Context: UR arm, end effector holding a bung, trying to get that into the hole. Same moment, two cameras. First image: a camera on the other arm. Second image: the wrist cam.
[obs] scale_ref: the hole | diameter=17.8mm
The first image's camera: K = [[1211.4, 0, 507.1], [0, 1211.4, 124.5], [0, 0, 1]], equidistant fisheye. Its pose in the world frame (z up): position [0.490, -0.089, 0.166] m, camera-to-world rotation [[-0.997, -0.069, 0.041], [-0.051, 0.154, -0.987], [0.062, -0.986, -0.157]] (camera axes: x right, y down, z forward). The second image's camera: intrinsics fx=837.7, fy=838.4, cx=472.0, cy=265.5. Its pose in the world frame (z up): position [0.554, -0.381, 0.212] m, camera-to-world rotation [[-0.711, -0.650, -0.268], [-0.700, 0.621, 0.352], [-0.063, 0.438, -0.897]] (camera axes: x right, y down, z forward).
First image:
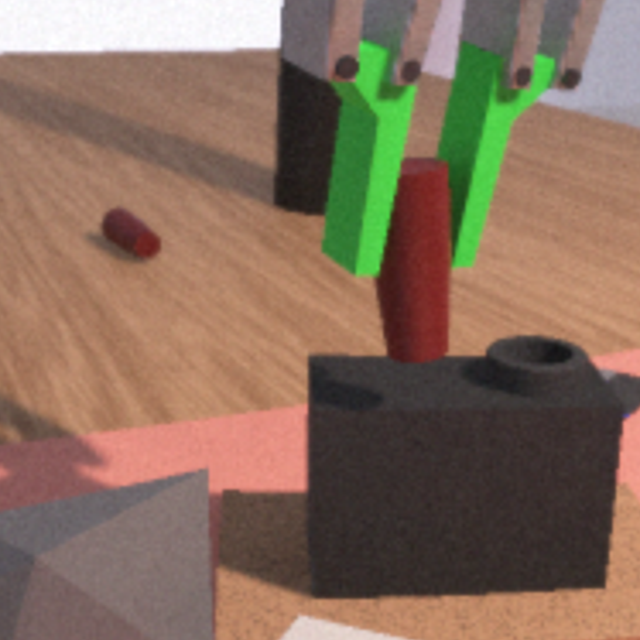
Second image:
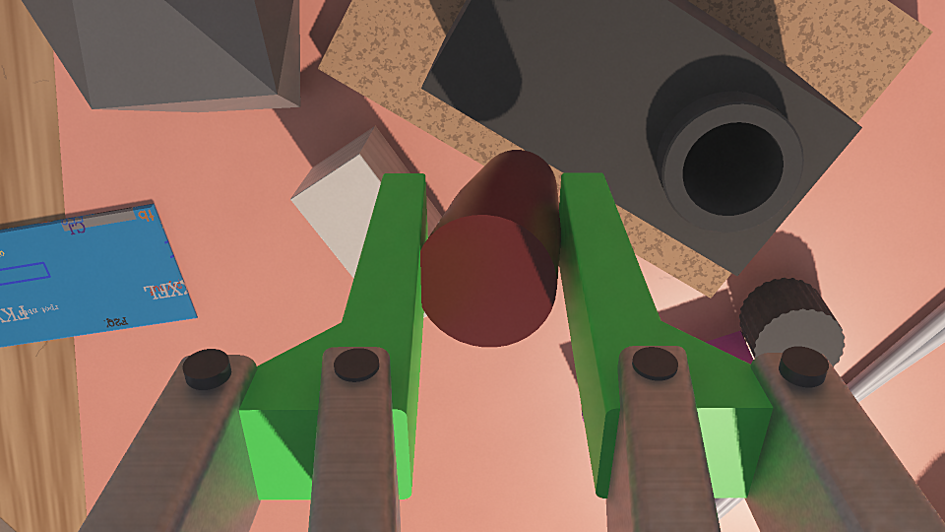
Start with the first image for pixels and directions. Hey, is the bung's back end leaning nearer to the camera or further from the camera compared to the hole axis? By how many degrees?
1° nearer

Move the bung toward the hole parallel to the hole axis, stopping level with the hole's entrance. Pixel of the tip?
(416, 383)

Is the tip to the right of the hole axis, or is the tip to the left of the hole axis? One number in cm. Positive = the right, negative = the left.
-2.8

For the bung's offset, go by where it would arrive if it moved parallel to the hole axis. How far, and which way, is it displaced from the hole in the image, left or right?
28 mm left

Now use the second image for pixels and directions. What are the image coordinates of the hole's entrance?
(732, 170)

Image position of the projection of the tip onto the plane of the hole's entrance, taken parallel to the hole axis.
(518, 172)

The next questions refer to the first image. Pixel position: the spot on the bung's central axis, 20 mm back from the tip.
(411, 266)

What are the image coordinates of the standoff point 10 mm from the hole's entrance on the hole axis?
(540, 313)

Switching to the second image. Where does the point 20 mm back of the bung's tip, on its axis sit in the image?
(504, 225)

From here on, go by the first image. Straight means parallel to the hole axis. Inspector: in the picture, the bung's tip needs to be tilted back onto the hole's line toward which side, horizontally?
Left

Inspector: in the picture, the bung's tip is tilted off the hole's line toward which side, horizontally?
Right

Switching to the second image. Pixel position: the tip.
(517, 187)

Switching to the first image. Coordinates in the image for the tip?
(417, 351)

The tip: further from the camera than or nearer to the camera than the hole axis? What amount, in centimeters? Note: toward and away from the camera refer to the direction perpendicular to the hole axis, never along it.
2.7 cm nearer

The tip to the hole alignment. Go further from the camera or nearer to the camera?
further

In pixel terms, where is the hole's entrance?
(537, 351)

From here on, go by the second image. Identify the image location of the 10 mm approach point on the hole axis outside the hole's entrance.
(745, 190)

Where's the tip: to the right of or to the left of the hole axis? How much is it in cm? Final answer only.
3.7 cm left

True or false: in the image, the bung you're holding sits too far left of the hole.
True
